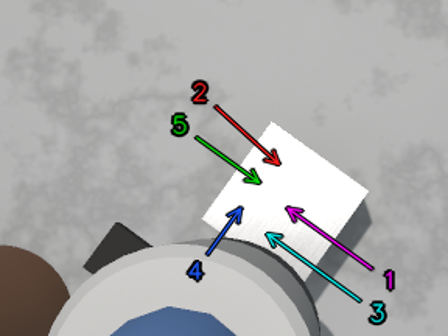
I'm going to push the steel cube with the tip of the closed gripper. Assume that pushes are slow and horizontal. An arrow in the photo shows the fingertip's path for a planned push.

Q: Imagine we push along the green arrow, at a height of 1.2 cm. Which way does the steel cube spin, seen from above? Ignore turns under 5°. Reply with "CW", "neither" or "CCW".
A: neither
